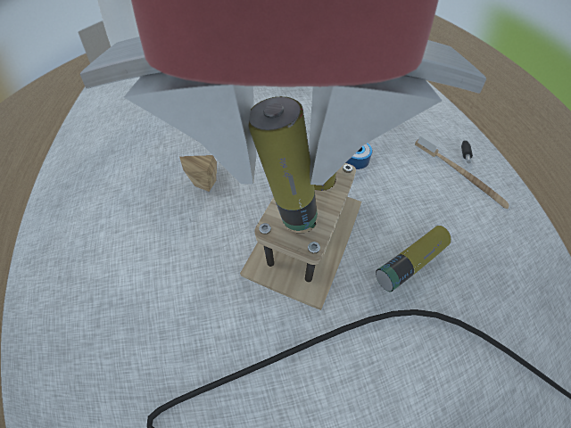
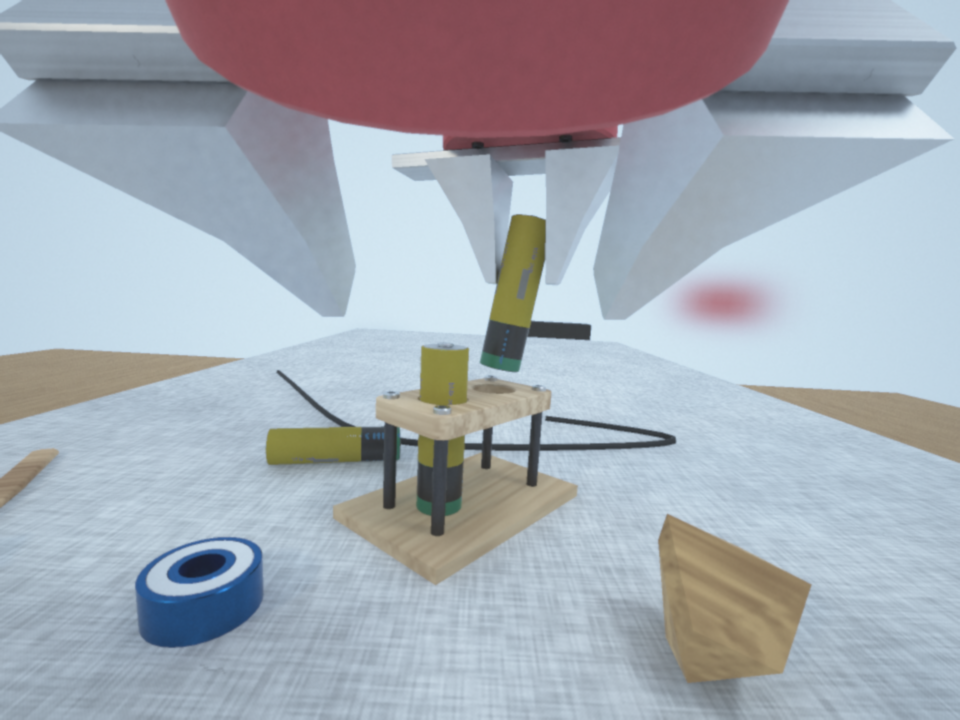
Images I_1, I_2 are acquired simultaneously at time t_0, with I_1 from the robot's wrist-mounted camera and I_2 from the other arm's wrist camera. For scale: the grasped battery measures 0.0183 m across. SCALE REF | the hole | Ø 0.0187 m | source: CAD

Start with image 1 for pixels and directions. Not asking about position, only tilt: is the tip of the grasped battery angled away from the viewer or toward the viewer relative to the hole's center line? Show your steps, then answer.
Tip at [299, 214]
50 mm back along its center line: [282, 144]
If it were straight, that would be at [302, 137]
The difference has a component of 6.8 px toward the viewer
At about 1.79 px/mm, that's 6.8 / 1.79 = 3.8 mm
Its rear end leans asin(3.8 / 50) = 4° that way, so its tip points away from the viewer
Answer: Away

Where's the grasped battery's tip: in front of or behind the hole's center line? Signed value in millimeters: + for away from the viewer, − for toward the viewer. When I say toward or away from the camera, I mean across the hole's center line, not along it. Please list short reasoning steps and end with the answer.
Image 1: tip at [299, 214], hole at [300, 217]
Image 2: tip at [499, 367], hole at [493, 388]
Let g be the gap along the axis, d the offset away from image 1's camera, and s the offset to the right in image 1
s ≈ -0.5 mm
In image 1 it looks 1.2 mm out along the axis: 0.55 g + 0.84 d = 1.2
In image 2 it looks 9.5 mm out along the axis: 0.98 g - 0.2 d + 0.06 s = 9.5
Solving: g = 8.8 mm, d = -4.4 mm
Answer: -4.4

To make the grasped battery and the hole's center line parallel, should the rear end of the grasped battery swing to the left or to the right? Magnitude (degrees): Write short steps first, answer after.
Tip at [299, 214]
50 mm back along its center line: [282, 144]
If it were straight, that would be at [302, 137]
The difference has a component of 20.1 px to the left
At about 2.8 px/mm, that's 20.1 / 2.8 = 7.2 mm
Its rear end leans asin(7.2 / 50) = 8° that way, so its tip points to the right
Answer: Right, 8 degrees
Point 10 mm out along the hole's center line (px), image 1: [300, 206]
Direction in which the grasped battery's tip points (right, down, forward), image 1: [0.16, 0.50, 0.85]
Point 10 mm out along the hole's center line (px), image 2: [495, 366]
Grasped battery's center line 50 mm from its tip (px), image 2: [524, 255]
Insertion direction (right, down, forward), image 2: [-0.05, 0.99, 0.16]
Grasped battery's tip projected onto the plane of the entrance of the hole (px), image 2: [498, 387]
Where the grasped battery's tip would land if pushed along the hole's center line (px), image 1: [299, 224]

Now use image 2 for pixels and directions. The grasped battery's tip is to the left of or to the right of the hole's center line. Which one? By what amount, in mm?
Right, 1.8 mm

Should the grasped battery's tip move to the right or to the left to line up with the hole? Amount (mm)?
Left, 1.8 mm

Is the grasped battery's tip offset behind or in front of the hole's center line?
Behind

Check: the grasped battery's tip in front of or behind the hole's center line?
Behind
